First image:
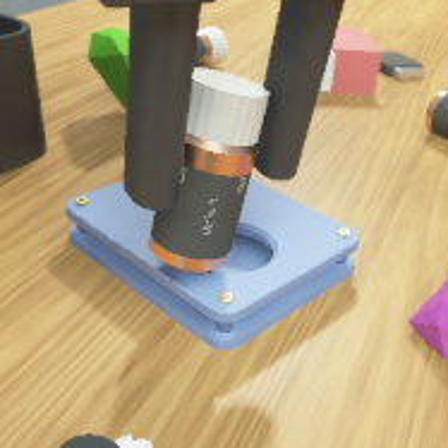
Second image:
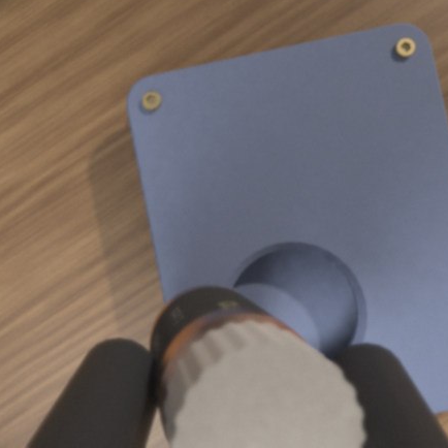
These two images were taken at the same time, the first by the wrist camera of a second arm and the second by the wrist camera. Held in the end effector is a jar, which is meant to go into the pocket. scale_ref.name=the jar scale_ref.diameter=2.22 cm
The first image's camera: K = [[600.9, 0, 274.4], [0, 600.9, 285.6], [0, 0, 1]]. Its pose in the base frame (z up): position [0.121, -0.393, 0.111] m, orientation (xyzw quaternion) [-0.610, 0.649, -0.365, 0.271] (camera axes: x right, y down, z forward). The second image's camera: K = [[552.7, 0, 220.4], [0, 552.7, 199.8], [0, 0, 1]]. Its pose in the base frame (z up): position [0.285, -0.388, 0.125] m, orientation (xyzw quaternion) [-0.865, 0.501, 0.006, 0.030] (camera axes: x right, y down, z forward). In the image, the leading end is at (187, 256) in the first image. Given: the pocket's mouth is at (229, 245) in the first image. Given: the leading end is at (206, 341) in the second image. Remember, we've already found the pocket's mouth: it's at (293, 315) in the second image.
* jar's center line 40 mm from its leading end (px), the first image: (219, 116)
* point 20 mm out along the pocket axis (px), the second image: (304, 335)
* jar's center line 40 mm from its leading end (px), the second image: (253, 412)
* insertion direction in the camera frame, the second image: [0.04, 0.05, 1.00]
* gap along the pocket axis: 0.38 cm
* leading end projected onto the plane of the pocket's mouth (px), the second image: (207, 337)
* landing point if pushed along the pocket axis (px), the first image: (187, 268)

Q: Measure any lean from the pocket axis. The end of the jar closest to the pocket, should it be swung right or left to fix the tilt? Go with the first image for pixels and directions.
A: It should be swung right.

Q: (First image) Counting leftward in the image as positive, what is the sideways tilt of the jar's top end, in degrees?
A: -10°

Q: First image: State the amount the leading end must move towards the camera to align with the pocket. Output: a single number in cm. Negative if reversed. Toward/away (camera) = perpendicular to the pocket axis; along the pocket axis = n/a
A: -1.28

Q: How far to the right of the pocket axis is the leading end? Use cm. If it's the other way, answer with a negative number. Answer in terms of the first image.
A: -1.20

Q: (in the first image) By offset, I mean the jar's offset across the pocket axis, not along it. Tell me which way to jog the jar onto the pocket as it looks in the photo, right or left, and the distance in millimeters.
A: Right, 12.0 millimeters

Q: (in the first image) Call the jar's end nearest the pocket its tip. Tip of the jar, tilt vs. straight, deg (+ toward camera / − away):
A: 6°

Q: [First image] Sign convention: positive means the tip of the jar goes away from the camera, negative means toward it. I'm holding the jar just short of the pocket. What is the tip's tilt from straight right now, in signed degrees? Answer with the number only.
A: -6

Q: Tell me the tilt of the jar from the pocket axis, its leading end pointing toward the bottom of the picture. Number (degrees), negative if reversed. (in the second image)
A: -1
